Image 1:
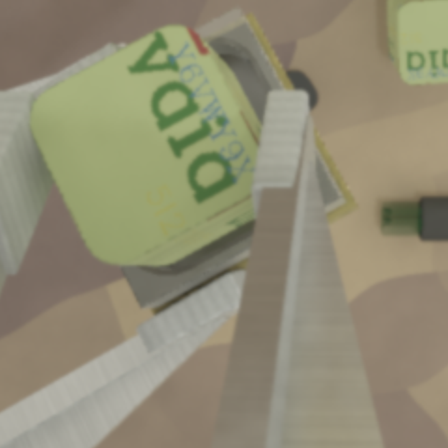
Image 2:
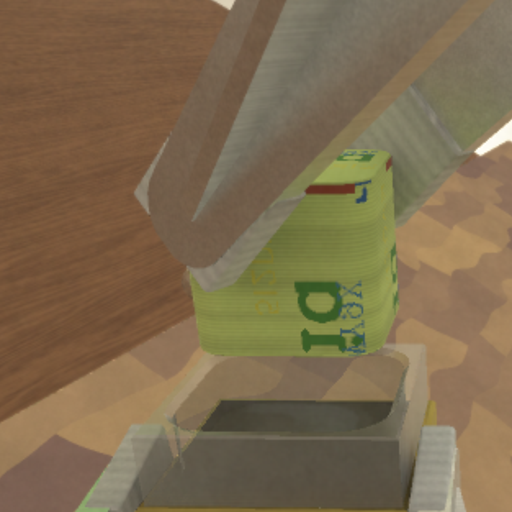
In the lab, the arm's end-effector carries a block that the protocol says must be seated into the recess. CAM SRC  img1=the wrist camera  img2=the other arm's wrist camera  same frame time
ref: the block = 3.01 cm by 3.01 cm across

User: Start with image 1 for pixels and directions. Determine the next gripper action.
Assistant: Move the block 3 mm toward the top of the picture. Then push it straight in.

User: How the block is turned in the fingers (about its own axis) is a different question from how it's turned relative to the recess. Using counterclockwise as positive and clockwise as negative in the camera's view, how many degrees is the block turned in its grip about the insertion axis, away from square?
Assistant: +29°

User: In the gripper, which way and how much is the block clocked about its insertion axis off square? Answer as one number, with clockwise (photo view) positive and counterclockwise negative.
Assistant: -29°
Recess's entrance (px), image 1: (190, 153)
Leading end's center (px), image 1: (184, 161)
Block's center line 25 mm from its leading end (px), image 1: (149, 144)
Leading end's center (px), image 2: (305, 325)
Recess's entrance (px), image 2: (294, 384)
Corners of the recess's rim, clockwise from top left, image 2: (223, 347), (408, 348), (382, 429), (155, 428)
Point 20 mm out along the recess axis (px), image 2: (283, 275)
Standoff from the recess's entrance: 11 mm
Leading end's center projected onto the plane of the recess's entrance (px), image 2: (311, 384)
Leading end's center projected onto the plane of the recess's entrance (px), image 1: (197, 167)
